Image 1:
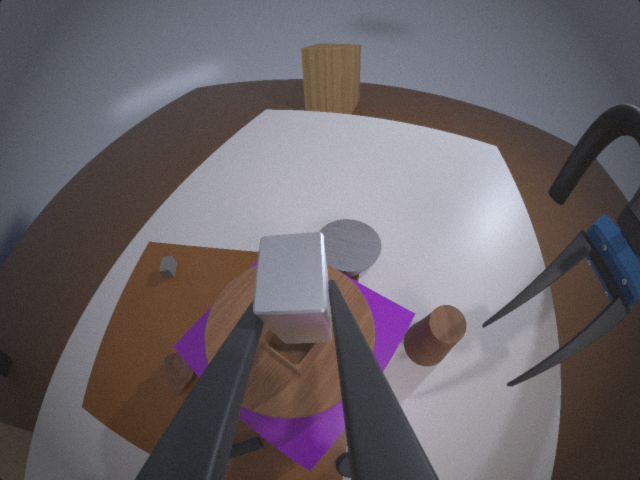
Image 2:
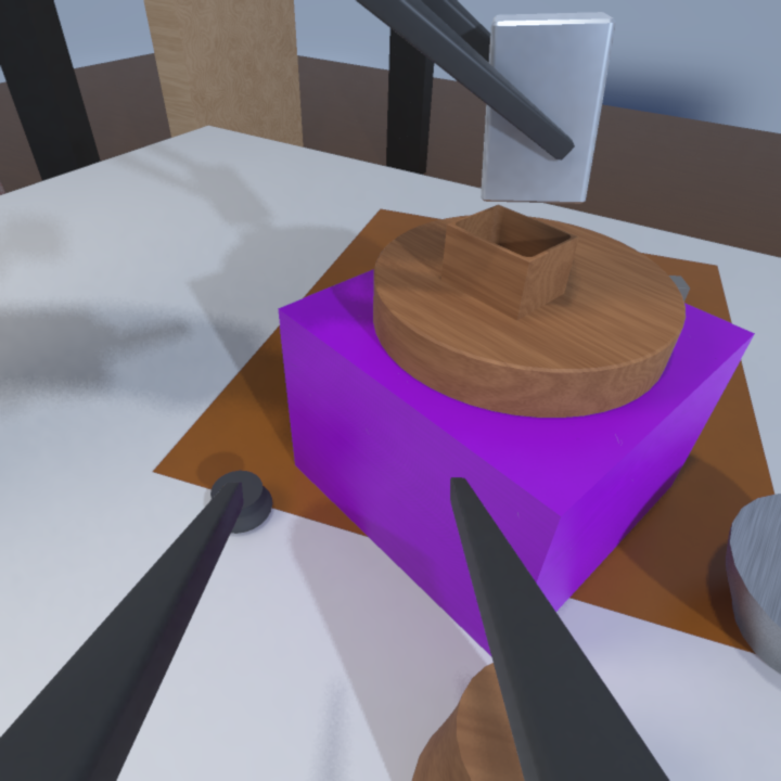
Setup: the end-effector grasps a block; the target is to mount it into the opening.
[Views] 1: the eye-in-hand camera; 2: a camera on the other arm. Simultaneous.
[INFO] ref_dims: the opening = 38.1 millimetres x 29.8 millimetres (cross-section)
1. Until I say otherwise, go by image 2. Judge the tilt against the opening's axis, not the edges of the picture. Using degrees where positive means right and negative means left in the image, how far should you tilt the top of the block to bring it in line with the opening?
5°
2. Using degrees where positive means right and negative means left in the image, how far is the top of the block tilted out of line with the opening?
-5°
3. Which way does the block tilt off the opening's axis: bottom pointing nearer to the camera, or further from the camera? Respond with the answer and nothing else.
nearer
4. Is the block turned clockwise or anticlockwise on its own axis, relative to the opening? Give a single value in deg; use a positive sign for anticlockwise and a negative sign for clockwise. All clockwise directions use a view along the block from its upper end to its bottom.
38
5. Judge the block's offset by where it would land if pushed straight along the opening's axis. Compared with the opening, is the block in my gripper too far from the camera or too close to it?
It's too close to the camera.
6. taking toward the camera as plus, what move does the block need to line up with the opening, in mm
-7.7 mm
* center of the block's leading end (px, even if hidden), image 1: (306,313)
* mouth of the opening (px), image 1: (296,330)
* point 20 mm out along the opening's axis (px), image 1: (292,318)
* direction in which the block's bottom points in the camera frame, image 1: [0.08, 0.58, 0.81]
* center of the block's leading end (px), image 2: (531,190)
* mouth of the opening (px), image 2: (512,230)
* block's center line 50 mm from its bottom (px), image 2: (549,28)
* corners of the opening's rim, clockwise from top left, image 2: (451,223), (498,205), (574,236), (528,258)
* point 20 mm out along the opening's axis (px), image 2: (521,179)
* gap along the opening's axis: 19.2 mm
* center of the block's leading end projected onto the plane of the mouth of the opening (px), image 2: (521,239)
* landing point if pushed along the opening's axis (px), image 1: (309,324)
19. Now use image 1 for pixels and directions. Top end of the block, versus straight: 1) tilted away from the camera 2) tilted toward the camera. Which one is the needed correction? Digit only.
1
